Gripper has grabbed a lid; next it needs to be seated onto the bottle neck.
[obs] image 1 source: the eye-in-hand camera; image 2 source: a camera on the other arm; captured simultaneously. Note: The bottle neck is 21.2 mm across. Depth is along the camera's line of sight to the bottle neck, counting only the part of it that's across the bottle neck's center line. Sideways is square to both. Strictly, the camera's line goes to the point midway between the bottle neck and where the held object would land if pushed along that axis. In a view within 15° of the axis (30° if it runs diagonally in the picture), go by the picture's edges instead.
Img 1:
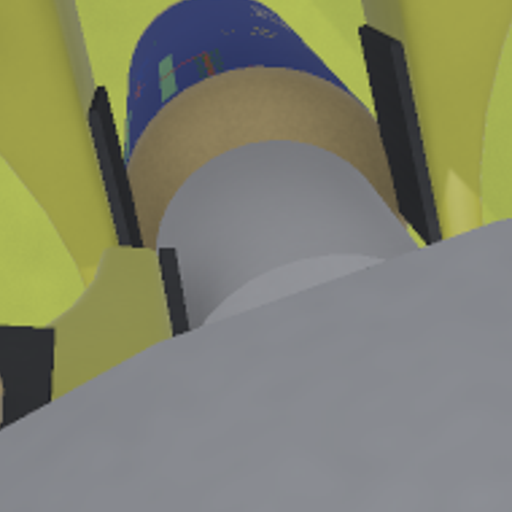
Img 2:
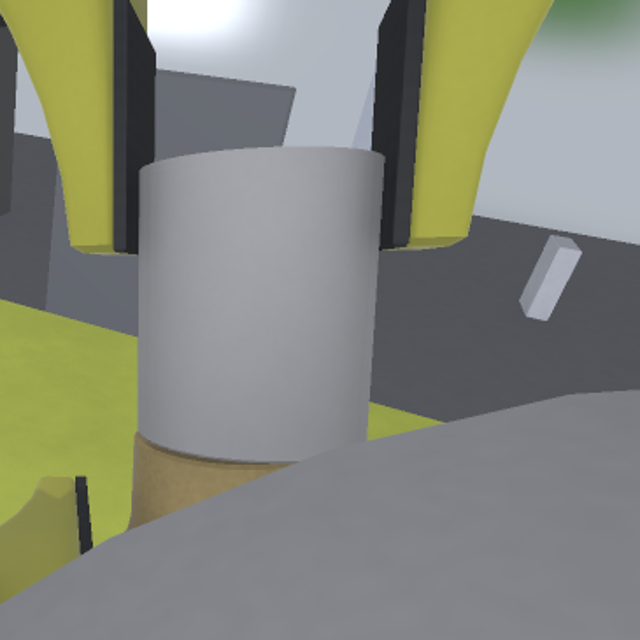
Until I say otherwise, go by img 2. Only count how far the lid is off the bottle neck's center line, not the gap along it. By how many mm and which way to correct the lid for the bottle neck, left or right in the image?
3 mm left
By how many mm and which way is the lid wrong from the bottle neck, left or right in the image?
3 mm right
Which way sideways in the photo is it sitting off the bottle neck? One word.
right
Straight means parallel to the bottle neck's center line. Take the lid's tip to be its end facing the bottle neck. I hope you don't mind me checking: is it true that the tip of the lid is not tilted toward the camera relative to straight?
No
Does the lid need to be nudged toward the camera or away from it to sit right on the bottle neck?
Away from it
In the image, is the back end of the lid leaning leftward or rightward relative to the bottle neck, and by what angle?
Leftward, 2°
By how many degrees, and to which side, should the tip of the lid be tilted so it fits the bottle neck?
2° to the left
